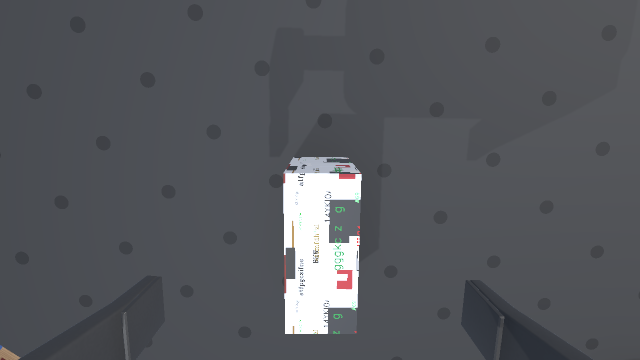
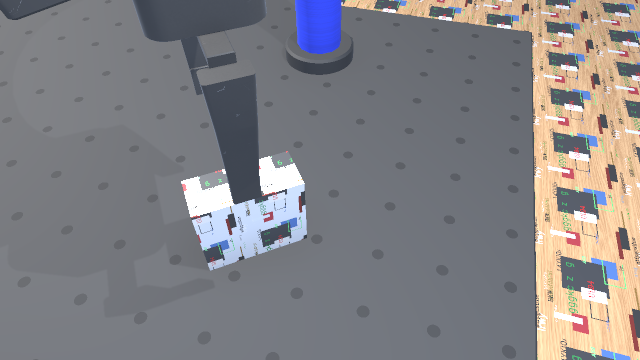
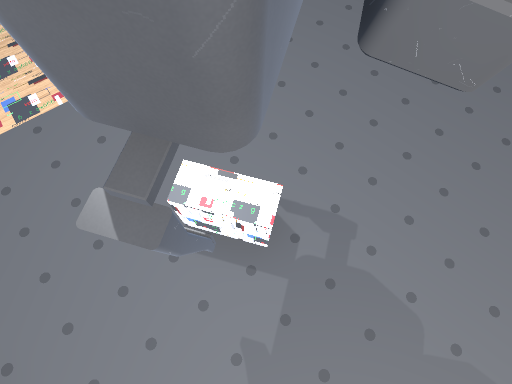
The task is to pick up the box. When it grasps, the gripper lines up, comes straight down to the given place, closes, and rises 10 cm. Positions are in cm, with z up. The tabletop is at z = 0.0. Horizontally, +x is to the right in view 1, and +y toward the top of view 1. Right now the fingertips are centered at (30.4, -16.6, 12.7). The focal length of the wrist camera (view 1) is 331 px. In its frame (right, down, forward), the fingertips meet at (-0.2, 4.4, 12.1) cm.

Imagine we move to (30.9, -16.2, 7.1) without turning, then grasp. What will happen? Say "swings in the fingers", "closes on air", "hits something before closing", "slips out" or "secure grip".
secure grip

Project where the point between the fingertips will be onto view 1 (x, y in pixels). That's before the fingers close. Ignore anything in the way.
(325, 236)

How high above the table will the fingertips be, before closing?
7.1 cm

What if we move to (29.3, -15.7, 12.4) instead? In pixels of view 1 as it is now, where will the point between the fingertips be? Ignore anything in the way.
(285, 273)

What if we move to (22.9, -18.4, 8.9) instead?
(160, 293)
